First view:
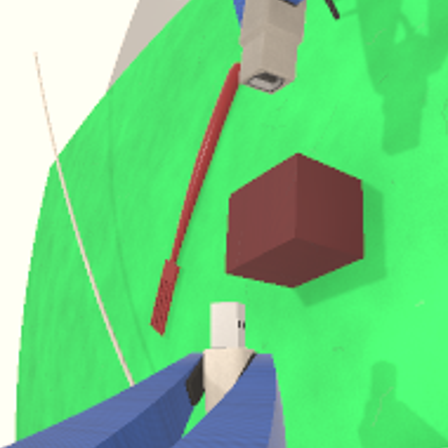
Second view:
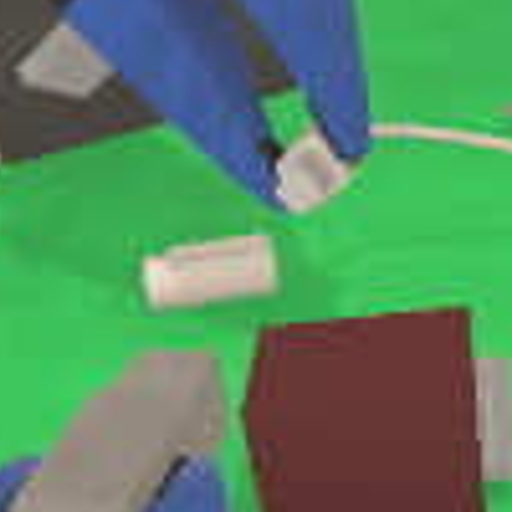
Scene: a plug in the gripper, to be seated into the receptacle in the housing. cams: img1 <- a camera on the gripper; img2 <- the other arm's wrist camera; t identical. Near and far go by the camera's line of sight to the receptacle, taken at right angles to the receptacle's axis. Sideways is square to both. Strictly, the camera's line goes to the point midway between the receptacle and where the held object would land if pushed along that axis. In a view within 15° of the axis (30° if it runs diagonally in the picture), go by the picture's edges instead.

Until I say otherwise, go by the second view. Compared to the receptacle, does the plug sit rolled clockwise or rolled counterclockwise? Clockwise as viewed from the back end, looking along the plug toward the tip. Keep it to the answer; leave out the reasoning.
clockwise
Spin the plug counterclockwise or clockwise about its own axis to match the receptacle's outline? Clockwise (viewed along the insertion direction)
counterclockwise
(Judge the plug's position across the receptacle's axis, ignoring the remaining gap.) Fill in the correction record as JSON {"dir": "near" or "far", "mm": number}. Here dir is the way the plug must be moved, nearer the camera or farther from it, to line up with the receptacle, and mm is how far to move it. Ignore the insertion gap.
{"dir": "far", "mm": 7}
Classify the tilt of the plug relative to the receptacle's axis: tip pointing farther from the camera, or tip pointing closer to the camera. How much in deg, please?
0°
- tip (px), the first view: (228, 303)
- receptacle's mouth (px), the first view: (266, 81)
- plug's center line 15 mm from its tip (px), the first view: (229, 360)
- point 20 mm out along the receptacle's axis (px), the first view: (261, 141)
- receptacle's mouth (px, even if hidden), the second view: (183, 390)
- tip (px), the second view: (297, 193)
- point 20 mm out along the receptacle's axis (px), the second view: (221, 332)
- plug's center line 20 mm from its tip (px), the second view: (319, 163)
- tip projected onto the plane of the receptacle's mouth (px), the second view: (192, 342)
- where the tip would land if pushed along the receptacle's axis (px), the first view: (241, 77)
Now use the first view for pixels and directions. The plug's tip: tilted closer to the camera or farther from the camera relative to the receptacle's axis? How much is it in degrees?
0°
